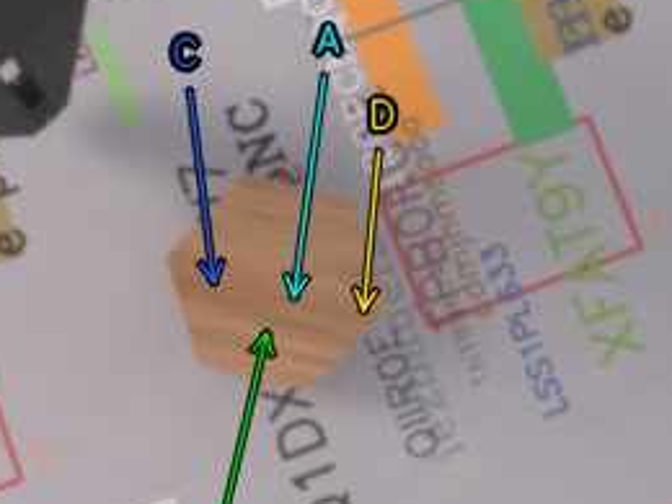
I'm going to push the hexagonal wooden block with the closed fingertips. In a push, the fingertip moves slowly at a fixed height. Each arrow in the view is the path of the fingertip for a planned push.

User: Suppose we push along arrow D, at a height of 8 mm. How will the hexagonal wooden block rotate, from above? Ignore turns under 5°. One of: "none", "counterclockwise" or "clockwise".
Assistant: clockwise
